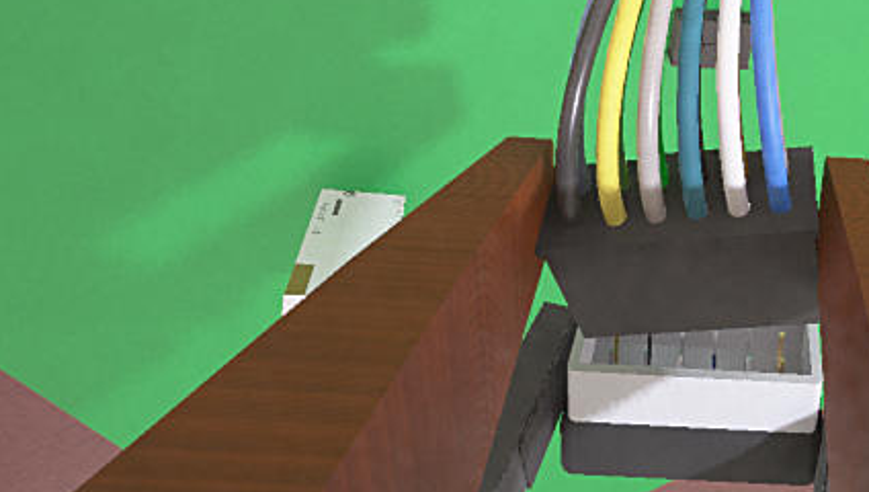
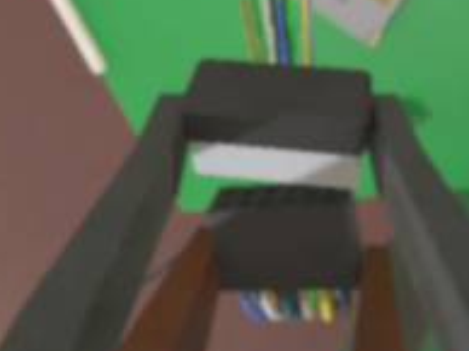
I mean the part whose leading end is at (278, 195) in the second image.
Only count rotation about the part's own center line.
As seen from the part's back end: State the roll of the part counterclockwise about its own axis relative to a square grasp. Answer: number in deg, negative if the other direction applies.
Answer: 2
